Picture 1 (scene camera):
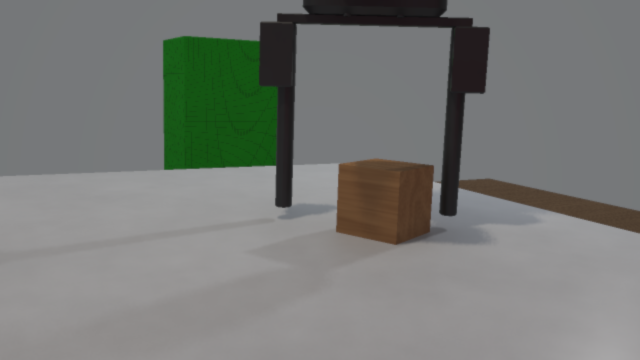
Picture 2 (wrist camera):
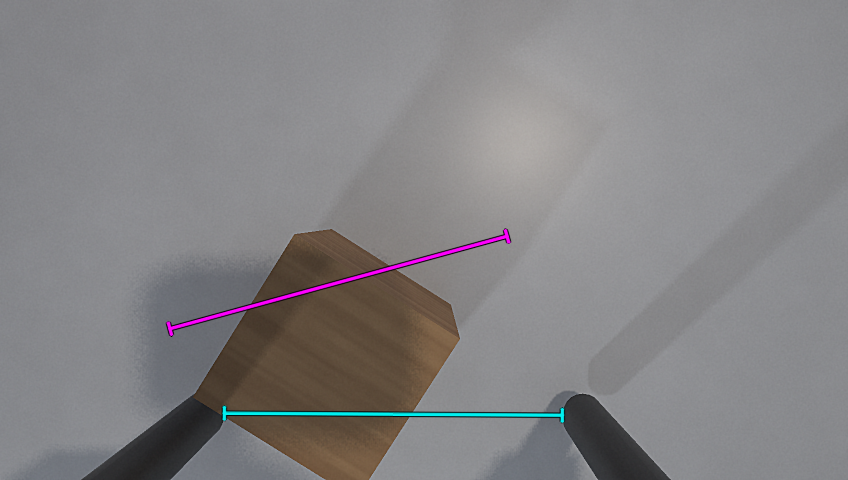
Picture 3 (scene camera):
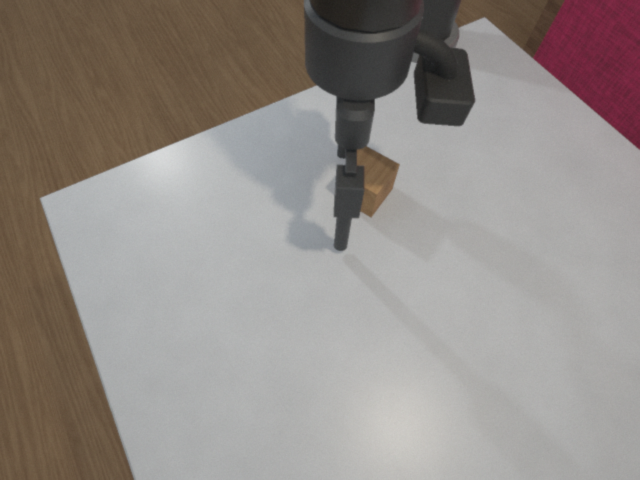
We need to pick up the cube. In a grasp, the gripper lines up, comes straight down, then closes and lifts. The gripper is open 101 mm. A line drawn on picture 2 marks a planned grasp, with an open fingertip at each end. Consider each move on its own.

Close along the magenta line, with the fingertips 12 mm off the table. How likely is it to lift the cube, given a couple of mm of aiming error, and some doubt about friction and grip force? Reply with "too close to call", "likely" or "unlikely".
unlikely

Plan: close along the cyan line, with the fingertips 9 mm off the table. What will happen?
It slips out as the fingers close.
